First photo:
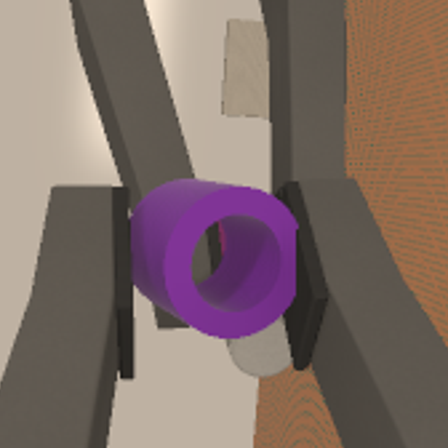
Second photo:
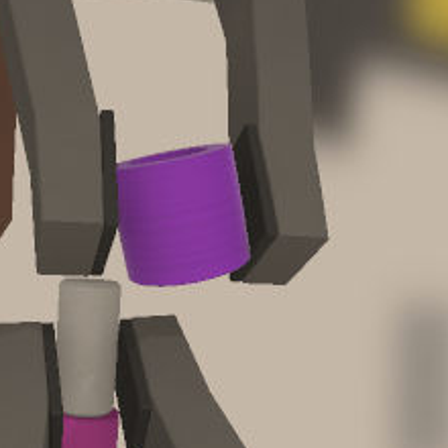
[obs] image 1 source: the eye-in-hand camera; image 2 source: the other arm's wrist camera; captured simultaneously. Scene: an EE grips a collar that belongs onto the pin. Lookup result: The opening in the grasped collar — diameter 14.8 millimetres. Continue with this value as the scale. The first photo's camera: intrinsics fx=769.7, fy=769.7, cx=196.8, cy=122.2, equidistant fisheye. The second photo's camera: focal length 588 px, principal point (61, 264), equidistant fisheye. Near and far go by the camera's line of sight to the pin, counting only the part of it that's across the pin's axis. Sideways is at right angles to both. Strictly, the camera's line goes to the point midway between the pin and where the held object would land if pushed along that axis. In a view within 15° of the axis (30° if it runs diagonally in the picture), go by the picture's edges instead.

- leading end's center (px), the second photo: (189, 265)
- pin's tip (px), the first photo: (265, 348)
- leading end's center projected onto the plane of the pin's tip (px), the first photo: (183, 235)
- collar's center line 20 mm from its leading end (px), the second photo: (168, 158)

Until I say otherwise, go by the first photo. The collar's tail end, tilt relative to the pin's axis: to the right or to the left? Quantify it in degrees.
right, 18 degrees

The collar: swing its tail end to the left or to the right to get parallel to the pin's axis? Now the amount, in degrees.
left, 18 degrees
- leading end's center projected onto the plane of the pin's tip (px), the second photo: (187, 295)
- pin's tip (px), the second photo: (90, 280)
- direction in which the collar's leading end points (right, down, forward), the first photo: [-0.38, 0.01, 0.92]
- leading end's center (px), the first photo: (186, 245)
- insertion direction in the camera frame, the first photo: [-0.11, -0.15, 0.98]
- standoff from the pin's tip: 5.4 mm

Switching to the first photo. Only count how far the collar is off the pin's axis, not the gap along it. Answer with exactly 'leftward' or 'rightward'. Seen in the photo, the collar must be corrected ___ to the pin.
rightward

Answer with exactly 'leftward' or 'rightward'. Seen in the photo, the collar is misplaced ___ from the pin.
leftward
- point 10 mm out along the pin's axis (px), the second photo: (93, 235)

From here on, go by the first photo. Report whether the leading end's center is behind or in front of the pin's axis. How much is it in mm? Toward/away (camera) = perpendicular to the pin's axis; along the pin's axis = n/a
in front, 27.0 mm

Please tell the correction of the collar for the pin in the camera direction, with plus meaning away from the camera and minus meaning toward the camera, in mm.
+27.0 mm
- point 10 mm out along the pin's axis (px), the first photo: (276, 371)
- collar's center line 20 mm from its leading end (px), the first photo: (235, 263)

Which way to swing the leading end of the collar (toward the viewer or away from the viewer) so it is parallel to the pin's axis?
toward
